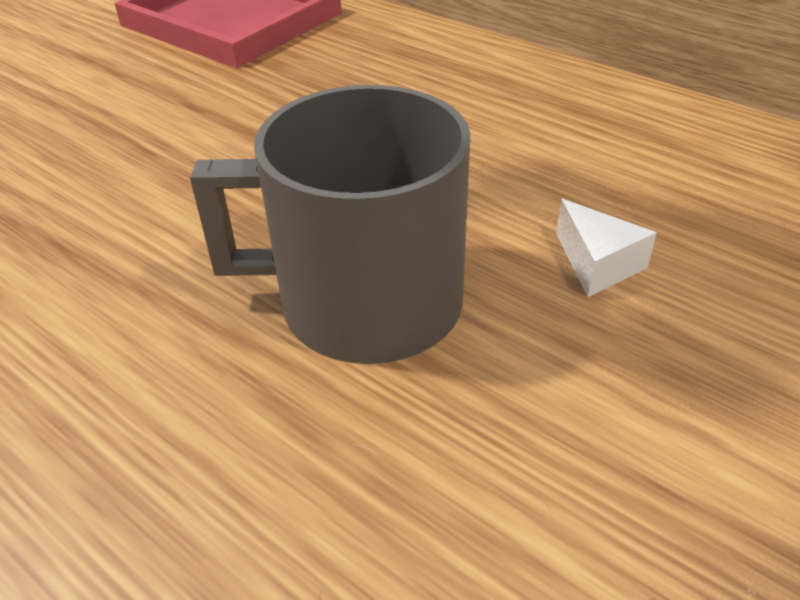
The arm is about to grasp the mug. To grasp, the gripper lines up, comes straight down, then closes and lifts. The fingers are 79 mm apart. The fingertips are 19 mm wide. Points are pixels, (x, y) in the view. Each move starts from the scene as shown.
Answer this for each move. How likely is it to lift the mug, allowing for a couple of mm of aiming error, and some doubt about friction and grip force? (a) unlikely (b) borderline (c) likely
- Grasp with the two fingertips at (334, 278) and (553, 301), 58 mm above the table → a
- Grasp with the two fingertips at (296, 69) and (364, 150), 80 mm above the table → c
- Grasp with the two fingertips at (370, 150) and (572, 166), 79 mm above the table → c
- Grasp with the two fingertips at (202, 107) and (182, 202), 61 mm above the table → a
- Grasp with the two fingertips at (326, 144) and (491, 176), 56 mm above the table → b
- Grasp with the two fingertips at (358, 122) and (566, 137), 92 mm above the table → a
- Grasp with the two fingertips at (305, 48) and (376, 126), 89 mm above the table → a
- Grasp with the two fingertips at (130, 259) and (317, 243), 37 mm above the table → c
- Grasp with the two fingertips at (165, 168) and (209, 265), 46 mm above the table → a
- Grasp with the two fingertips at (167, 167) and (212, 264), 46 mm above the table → a
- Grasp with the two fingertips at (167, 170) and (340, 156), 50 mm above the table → a
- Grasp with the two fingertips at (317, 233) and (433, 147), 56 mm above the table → a
